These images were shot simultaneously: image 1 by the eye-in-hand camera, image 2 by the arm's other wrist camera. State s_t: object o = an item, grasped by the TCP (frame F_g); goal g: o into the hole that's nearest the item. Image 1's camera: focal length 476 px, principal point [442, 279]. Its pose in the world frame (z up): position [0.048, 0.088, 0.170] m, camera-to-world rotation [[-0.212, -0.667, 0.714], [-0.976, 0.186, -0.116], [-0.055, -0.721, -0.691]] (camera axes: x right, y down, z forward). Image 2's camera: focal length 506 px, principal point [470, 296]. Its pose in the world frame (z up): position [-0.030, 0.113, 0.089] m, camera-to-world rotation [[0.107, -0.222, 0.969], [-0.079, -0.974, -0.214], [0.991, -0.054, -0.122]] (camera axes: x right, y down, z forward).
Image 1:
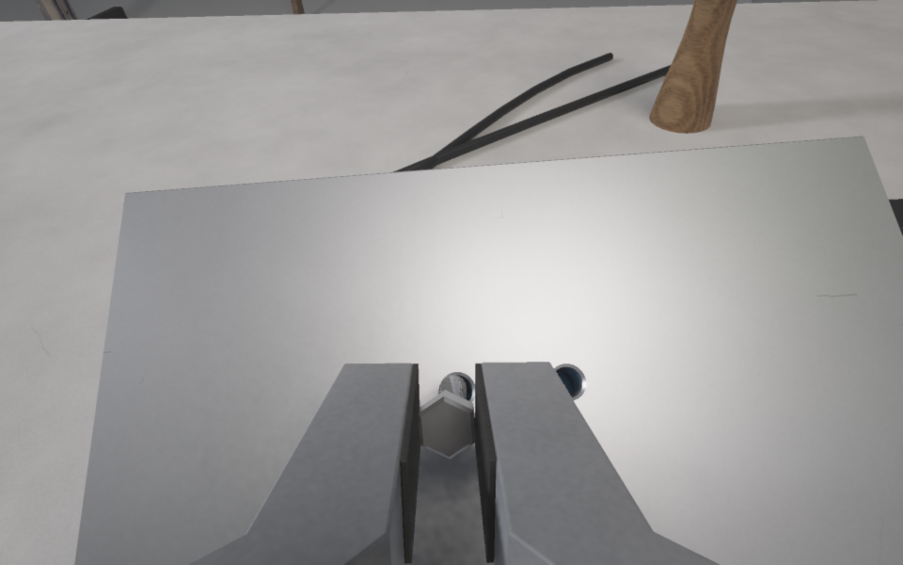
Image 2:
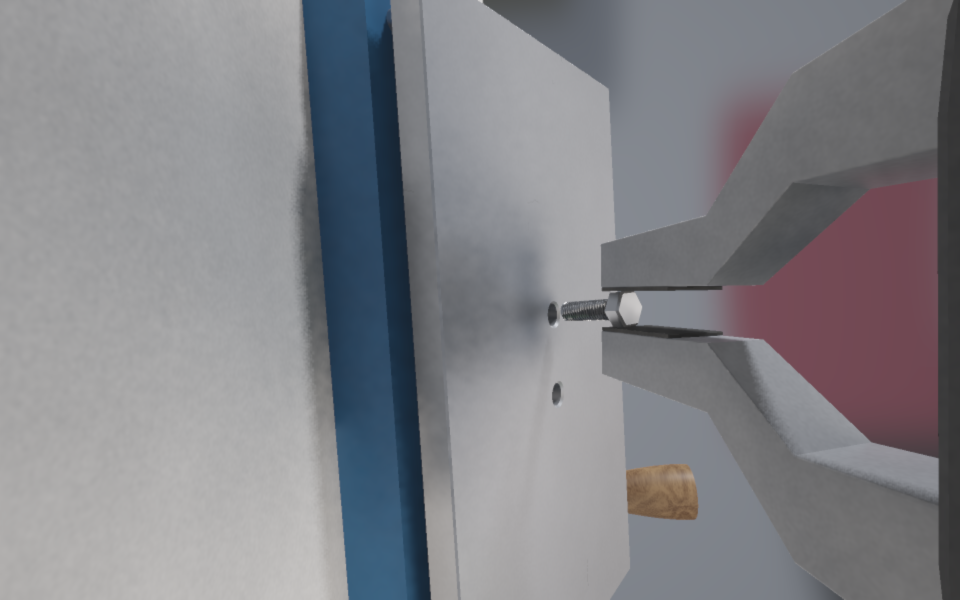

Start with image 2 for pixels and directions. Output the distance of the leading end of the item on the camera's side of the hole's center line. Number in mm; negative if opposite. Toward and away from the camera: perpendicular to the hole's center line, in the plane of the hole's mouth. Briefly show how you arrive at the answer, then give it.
Tip at [567, 311], hole at [554, 314]
Gap along the axis ≈ 3.5 mm
Pushed straight in, it lands at [554, 311]
Its miss has a component of 0.3 px farther from the camera
Scale that way ≈ 1.79 px/mm
Offset = 0.3 / 1.79 = 0.2 mm
Answer: -0.2
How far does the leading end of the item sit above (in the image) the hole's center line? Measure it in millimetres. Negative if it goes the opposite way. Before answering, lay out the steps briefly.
Tip at [567, 311], hole at [554, 314]
Gap along the axis ≈ 3.5 mm
Pushed straight in, it lands at [554, 311]
Its miss has a component of 3.2 px up in the image
Scale that way ≈ 3.92 px/mm
Offset = 3.2 / 3.92 = 0.8 mm
Answer: 0.8
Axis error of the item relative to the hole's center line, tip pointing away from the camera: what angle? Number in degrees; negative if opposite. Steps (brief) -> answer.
If it were straight, the item would be seen about 65° from end-on
It's seen about 44° from end-on
Its rear end leans 65 - 44 = 21° closer to the camera, so its tip points farther from the camera
Answer: 21
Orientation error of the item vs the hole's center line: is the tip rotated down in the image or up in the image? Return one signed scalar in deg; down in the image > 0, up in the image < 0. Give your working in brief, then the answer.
Tip at [567, 311]
10 mm back along its center line: [597, 310]
If it were straight, that would be at [605, 311]
The difference has a component of 1.4 px up in the image
At about 4.22 px/mm, that's 1.4 / 4.22 = 0.3 mm
Its rear end leans asin(0.3 / 10) = 2° that way, so its tip points down in the image
Answer: 2
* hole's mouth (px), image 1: [457, 390]
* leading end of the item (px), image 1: [453, 388]
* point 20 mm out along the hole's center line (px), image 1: [458, 380]
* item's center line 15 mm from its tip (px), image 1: [448, 417]
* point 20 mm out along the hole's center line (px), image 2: [632, 315]
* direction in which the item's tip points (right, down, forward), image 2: [-0.55, 0.06, 0.83]
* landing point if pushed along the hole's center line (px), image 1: [453, 389]
